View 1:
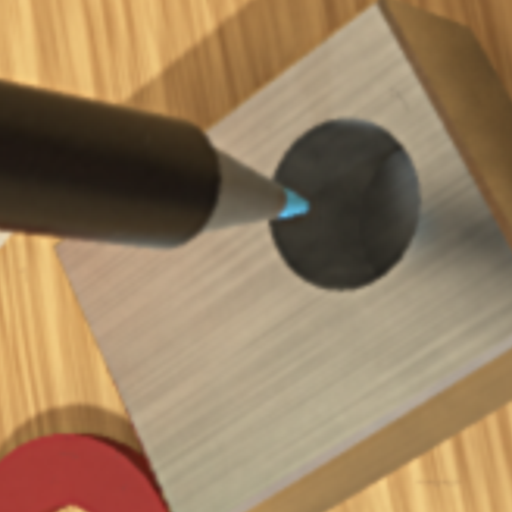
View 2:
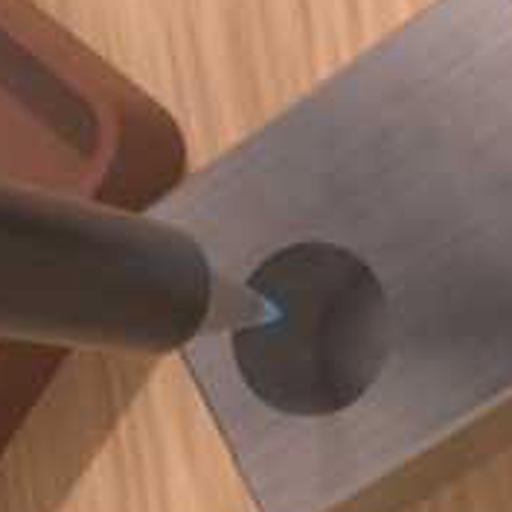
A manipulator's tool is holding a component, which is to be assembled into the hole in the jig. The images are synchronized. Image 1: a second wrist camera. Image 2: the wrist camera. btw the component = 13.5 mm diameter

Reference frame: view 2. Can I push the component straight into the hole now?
Yes. It's lined up and straight, so push it straight in.
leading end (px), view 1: (303, 206)
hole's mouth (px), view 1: (342, 204)
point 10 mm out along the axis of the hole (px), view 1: (298, 196)
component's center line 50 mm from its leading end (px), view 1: (26, 160)
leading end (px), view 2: (274, 314)
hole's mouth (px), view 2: (309, 329)
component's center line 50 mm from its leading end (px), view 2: (26, 263)
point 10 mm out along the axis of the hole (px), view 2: (270, 322)
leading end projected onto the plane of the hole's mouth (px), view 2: (309, 321)
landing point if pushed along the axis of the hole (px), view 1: (342, 212)

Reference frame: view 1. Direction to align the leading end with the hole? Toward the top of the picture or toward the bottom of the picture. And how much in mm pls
up, 1 mm

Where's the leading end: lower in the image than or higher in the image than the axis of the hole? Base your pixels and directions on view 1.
lower
